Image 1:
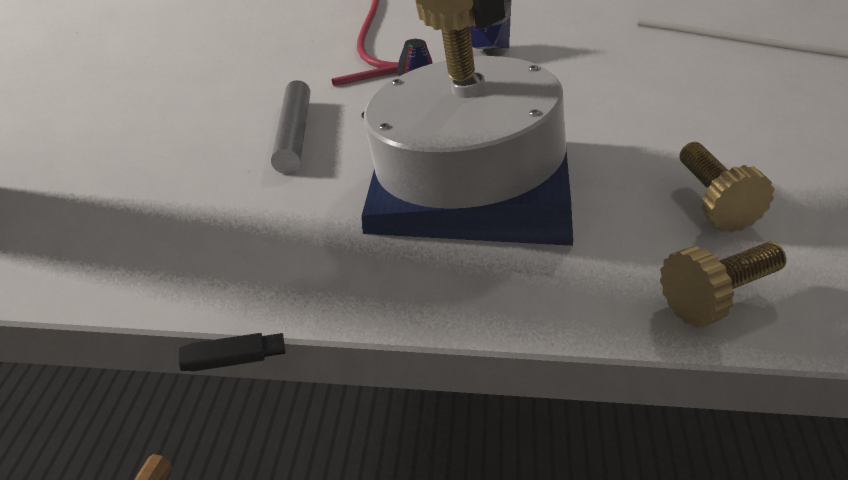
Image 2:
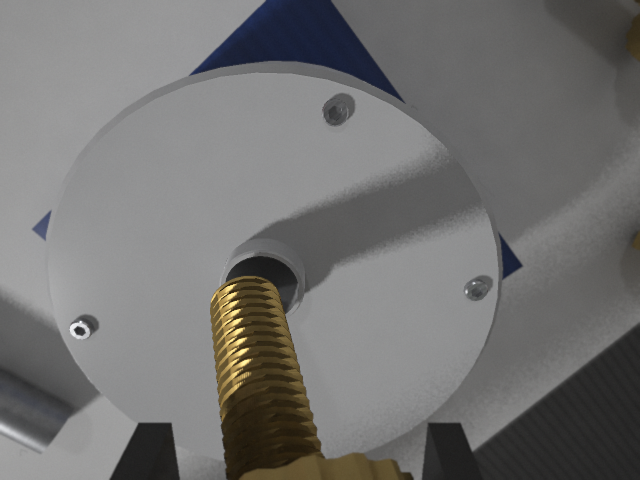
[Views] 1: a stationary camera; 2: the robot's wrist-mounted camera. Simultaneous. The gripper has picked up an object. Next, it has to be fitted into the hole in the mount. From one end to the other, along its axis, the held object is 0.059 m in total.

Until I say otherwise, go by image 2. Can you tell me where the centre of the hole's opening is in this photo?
(261, 289)

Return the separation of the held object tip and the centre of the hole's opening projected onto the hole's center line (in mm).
3.9

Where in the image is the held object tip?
(245, 301)

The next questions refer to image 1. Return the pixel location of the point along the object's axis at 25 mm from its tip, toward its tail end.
(457, 39)

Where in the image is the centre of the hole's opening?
(467, 79)

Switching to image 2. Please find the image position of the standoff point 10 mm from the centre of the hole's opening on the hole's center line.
(257, 312)

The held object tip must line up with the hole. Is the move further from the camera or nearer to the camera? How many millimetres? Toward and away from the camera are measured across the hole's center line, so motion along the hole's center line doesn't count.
1.6 mm nearer

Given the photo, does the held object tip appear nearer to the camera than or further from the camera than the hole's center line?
Further

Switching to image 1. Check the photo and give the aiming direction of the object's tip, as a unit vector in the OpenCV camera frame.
[0.14, 0.56, 0.82]

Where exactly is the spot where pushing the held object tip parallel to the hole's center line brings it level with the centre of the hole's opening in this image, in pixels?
(462, 78)

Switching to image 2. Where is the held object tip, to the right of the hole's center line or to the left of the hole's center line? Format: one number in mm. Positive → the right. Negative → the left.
-3.1

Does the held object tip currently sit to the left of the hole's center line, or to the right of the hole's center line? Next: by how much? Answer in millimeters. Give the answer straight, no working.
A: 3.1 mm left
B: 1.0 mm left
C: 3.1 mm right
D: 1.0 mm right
A

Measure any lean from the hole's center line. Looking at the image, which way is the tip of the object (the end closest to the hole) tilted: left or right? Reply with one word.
left

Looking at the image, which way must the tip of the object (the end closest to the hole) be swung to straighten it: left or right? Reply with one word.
right

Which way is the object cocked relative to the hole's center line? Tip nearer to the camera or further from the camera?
Nearer

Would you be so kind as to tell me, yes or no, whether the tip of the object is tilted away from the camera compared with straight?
No

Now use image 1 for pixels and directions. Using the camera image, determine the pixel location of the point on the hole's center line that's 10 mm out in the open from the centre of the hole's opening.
(465, 63)

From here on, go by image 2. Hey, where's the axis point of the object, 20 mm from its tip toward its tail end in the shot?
(258, 372)

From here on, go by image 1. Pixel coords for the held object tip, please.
(461, 72)

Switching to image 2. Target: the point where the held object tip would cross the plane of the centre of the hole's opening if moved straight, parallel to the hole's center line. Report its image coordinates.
(247, 292)

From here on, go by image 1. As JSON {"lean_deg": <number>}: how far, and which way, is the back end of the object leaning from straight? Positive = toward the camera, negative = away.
{"lean_deg": 19}

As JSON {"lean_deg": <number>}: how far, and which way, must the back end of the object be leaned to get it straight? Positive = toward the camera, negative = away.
{"lean_deg": -19}
